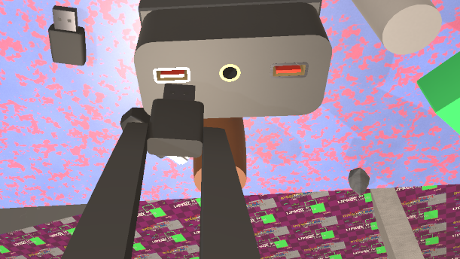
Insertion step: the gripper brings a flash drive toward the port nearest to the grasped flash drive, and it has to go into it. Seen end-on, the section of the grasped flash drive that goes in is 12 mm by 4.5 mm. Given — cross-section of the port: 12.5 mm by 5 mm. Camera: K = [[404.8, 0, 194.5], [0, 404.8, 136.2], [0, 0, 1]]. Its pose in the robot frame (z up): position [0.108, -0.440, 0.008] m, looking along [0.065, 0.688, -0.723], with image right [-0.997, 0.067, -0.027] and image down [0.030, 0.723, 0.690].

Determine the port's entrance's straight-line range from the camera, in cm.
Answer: 16.5 cm
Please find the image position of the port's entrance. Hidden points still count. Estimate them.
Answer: x=171, y=75
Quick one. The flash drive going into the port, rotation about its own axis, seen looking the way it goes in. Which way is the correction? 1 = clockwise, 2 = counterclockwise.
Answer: 2
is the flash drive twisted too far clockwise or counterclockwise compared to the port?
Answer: clockwise
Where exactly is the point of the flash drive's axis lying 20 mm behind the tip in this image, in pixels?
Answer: x=176, y=122
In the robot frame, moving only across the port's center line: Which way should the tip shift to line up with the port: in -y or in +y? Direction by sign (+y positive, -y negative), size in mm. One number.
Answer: -2
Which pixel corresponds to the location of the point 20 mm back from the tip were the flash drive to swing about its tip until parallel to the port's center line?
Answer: x=176, y=122
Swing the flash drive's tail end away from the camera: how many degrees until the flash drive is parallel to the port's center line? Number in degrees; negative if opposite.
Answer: 0
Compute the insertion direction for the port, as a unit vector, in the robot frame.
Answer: [0.00, 0.00, -1.00]
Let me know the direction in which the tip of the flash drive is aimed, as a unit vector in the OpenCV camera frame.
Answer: [0.03, -0.69, 0.72]
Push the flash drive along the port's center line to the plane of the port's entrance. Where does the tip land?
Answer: x=180, y=79
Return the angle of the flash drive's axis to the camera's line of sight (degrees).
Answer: 37
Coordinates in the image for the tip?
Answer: x=179, y=88
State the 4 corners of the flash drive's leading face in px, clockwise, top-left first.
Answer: x=164, y=82, x=195, y=85, x=194, y=94, x=164, y=92
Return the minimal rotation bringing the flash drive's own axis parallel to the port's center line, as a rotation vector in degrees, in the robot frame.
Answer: [0, 0, 0]
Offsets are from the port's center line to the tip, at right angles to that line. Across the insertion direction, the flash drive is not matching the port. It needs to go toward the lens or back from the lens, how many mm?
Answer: Toward the lens, 2 mm.
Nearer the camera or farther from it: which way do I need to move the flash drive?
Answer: Nearer the camera.
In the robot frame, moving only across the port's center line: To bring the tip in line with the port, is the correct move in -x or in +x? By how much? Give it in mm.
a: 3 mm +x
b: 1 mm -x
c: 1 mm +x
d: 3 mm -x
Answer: a
